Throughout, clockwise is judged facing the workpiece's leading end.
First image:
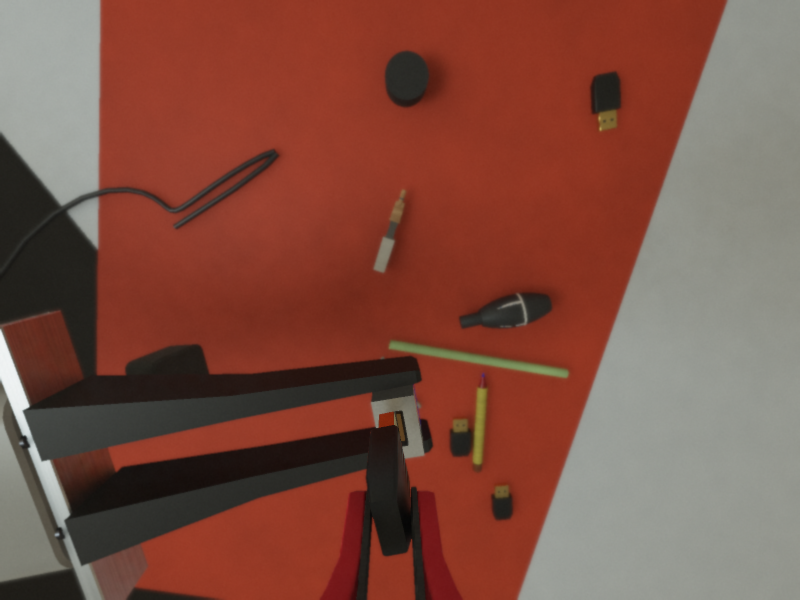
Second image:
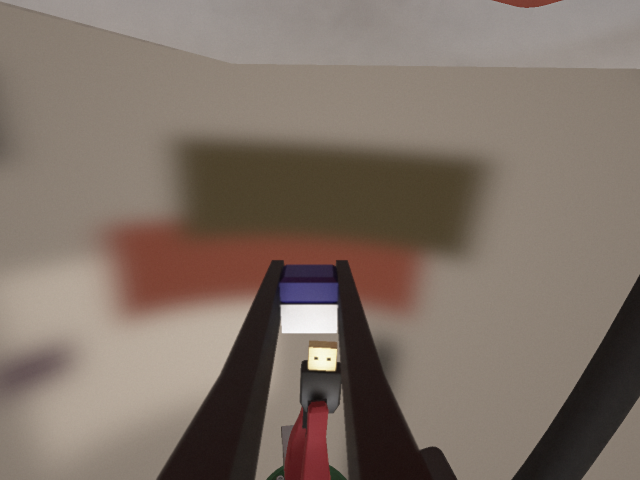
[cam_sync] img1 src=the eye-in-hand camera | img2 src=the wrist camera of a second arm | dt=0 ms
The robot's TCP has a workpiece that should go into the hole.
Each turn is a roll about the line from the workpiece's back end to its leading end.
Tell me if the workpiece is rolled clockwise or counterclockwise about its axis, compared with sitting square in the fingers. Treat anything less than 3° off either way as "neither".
clockwise
